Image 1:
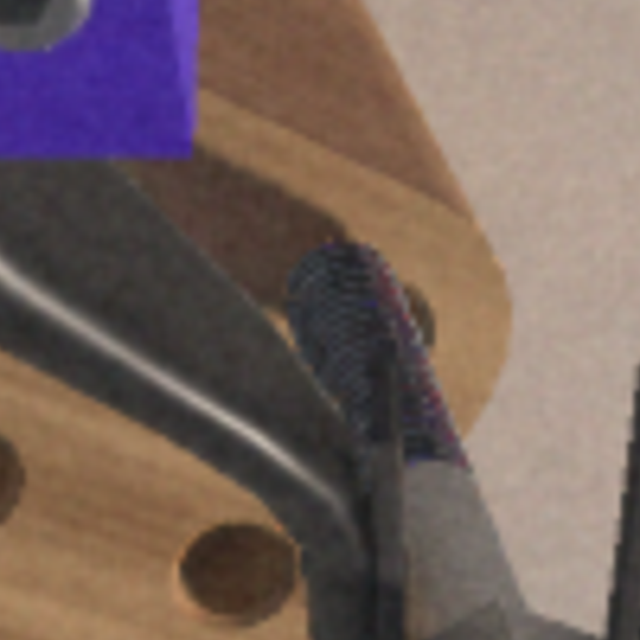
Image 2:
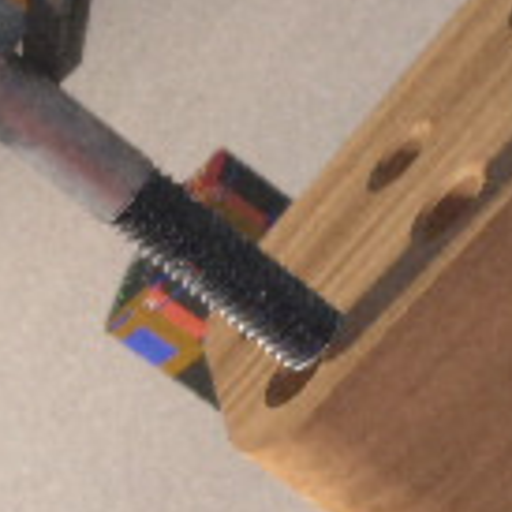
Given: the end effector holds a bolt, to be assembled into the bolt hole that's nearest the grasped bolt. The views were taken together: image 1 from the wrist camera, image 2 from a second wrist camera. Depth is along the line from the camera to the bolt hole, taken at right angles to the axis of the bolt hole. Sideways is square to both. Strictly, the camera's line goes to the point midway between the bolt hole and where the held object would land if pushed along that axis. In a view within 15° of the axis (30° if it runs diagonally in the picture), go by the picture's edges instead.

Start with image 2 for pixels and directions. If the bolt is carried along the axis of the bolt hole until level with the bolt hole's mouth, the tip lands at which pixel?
(327, 350)
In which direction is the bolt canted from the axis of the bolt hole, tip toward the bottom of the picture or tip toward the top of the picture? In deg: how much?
2° down
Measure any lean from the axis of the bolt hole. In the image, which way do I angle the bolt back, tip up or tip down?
Tip up
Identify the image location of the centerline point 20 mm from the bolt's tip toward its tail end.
(169, 225)
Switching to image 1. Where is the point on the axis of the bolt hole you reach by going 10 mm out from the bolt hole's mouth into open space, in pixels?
(402, 421)
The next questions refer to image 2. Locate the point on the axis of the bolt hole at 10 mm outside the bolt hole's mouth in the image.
(223, 317)
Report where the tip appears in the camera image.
(317, 342)
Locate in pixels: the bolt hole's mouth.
(295, 369)
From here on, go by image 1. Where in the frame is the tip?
(339, 292)
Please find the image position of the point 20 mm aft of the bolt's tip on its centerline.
(403, 466)
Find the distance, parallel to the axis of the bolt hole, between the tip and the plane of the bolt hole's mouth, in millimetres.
1.5 mm
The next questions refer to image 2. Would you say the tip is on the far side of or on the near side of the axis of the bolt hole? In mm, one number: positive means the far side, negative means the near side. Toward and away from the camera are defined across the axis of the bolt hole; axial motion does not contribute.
-3.6
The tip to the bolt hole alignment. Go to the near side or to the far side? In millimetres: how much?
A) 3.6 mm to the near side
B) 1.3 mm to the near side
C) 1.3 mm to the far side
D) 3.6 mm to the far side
D
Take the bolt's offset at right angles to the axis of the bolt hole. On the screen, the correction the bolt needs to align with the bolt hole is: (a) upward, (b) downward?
(b) downward
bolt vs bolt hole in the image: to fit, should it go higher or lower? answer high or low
low
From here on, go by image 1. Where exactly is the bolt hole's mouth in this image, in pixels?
(366, 339)
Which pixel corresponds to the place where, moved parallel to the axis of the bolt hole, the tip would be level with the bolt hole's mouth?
(334, 280)
